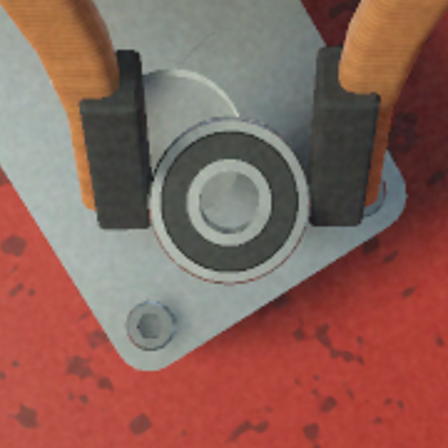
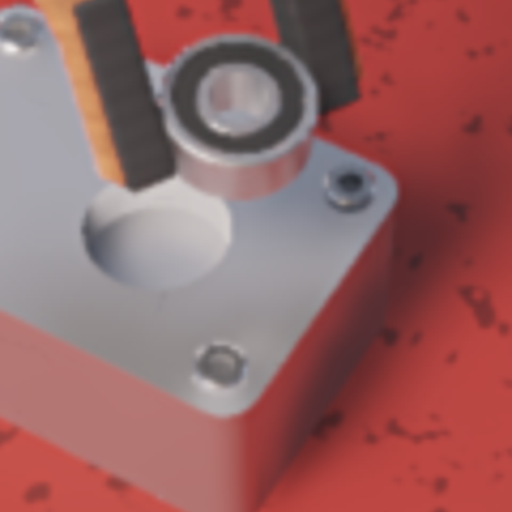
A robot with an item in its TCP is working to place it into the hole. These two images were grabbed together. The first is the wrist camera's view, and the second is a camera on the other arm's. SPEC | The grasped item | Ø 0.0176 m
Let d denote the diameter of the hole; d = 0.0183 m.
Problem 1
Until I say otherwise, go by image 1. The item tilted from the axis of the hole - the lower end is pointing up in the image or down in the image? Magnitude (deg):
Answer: Up, 7°

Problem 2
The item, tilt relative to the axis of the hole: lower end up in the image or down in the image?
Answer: Up

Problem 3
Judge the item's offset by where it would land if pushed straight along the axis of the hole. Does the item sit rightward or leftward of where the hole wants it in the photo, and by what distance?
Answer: Rightward, 7.4 mm

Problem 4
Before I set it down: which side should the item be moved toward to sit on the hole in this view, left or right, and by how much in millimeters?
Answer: Left, 7.4 millimeters

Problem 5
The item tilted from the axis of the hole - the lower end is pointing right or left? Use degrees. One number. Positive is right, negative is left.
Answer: 0

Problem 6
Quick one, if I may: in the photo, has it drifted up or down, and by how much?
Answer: Down, 7.5 mm

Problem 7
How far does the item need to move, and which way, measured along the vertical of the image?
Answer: 7.5 mm toward the top
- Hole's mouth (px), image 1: [171, 144]
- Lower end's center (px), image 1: [229, 197]
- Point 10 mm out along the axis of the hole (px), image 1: [168, 137]
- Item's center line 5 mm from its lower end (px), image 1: [229, 201]
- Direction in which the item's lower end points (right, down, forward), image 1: [0.04, -0.32, 0.95]
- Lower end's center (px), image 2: [236, 134]
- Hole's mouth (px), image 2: [156, 229]
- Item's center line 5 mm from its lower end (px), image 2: [237, 109]
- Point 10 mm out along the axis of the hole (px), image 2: [152, 178]
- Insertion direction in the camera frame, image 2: [-0.04, 0.53, 0.85]
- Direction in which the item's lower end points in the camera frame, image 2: [-0.09, 0.43, 0.90]
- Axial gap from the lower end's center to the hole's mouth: 22.1 mm
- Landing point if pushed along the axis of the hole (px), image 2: [238, 250]
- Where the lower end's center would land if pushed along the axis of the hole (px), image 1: [229, 206]

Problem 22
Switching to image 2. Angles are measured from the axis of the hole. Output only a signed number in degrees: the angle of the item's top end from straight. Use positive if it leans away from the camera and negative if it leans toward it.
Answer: -7

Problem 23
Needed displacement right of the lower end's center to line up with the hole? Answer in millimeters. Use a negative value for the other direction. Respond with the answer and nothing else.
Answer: -9.9

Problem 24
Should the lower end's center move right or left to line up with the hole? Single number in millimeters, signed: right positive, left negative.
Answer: -9.9
